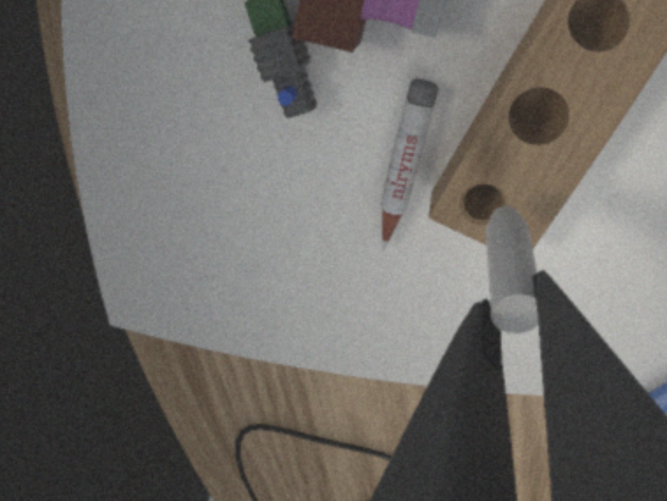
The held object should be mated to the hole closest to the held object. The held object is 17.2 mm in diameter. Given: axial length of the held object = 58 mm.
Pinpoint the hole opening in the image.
(483, 204)
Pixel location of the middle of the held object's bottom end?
(505, 218)
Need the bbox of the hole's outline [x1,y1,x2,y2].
[463, 185, 504, 221]
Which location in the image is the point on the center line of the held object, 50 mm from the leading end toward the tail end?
(515, 297)
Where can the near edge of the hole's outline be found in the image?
(481, 185)
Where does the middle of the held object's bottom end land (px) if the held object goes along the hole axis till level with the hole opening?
(502, 195)
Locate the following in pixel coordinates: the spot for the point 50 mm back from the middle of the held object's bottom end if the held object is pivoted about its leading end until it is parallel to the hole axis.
(515, 292)
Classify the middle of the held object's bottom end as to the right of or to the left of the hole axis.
right
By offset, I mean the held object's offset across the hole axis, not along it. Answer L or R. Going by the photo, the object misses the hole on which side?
R
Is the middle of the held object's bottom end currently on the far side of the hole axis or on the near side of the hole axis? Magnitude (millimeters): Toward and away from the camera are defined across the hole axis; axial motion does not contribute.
near side, 3 mm
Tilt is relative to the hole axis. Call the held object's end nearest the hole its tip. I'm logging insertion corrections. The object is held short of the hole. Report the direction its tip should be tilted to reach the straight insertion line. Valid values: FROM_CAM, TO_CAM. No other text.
FROM_CAM
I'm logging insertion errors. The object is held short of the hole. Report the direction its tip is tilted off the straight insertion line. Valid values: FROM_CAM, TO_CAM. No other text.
TO_CAM
